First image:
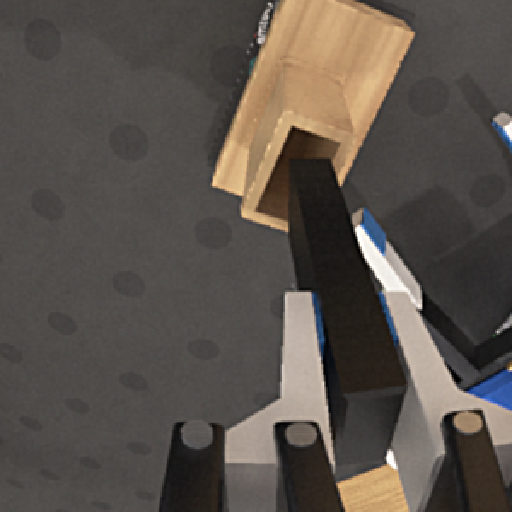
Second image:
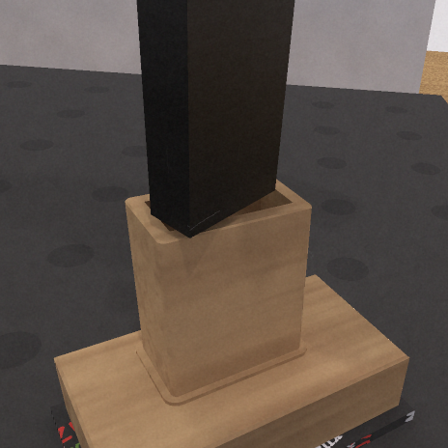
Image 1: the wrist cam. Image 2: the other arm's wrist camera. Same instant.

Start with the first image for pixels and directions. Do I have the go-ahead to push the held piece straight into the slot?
Not yet. Swing the held piece's back end 5.8° left and 3.4° toward the camera, pivoting on its tip. Roll it 20.3° clockwise, as seen from its back end. Move the held piece 0.31 cm left and 0.51 cm toward the camera. Then slide it straight in.
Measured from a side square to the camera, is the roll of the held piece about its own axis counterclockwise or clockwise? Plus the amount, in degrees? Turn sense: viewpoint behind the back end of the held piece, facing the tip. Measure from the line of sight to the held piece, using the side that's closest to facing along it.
13.3° clockwise
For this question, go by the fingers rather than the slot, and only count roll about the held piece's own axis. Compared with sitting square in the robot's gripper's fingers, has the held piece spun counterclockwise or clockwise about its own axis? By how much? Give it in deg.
2.0° counterclockwise
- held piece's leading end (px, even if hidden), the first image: [307, 196]
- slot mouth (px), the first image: [296, 178]
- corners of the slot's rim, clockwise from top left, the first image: [291, 125], [341, 142], [300, 226], [254, 211]
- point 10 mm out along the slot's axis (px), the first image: [297, 196]
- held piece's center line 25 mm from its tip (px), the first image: [321, 250]
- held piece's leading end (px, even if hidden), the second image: [216, 205]
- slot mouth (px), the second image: [220, 202]
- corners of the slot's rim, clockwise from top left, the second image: [144, 201], [261, 178], [293, 202], [169, 231]
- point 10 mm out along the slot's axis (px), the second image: [219, 162]
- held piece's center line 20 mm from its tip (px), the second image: [218, 122]
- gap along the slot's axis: 0.22 cm
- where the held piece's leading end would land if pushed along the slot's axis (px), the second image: [216, 214]
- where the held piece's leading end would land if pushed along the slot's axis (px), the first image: [307, 192]
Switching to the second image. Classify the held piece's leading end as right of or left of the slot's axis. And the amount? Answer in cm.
0.09 cm left
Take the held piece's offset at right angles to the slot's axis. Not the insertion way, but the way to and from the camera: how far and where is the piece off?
5.9 mm too close to the camera
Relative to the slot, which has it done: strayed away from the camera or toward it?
toward
